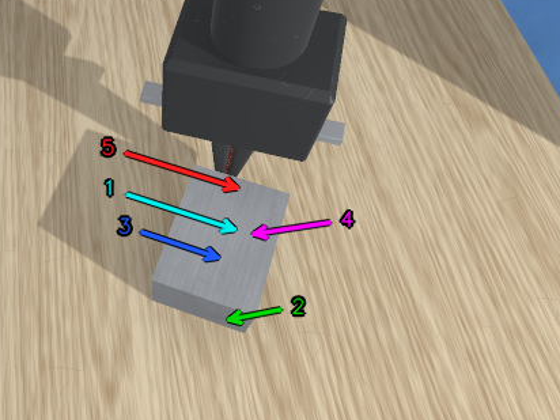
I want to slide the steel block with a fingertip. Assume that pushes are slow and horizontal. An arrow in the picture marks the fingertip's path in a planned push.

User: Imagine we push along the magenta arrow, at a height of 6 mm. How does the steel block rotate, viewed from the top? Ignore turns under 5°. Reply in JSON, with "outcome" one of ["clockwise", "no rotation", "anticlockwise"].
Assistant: {"outcome": "anticlockwise"}

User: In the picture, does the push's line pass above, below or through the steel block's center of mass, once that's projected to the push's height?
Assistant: Above it

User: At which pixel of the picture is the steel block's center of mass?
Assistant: (219, 248)

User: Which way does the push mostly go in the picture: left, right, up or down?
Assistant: left

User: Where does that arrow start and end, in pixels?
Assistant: From (329, 222) to (254, 233)
